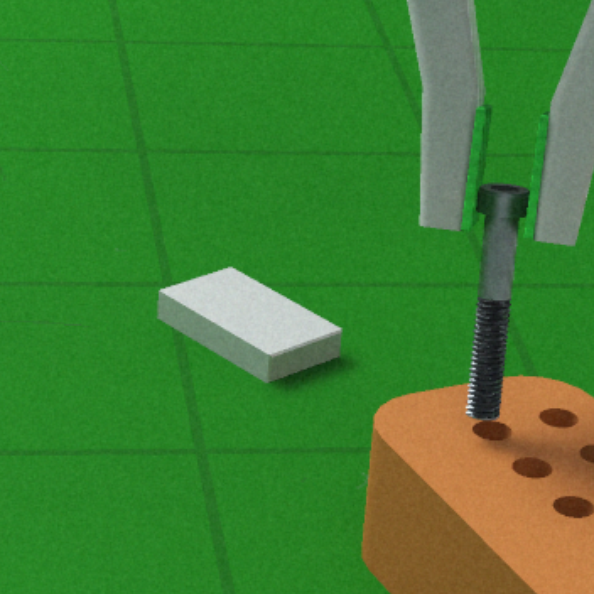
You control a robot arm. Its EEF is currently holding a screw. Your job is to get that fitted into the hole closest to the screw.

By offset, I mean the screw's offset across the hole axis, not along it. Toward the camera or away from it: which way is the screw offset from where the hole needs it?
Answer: Toward
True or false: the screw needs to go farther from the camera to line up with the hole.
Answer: True
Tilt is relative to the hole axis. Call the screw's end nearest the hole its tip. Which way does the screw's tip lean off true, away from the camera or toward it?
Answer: Toward
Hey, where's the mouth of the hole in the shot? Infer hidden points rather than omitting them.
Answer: (492, 430)
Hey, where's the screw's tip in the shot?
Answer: (482, 416)
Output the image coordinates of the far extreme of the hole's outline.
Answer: (493, 421)
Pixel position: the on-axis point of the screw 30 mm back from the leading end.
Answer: (502, 211)
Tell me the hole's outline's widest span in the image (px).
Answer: 40 px
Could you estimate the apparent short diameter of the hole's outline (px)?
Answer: 19 px
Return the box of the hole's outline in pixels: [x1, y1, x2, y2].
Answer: [472, 420, 512, 440]
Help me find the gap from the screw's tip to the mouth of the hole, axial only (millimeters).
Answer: 3 mm
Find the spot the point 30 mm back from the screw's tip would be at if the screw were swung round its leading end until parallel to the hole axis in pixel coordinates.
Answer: (504, 225)
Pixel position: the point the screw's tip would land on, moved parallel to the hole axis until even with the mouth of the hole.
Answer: (480, 436)
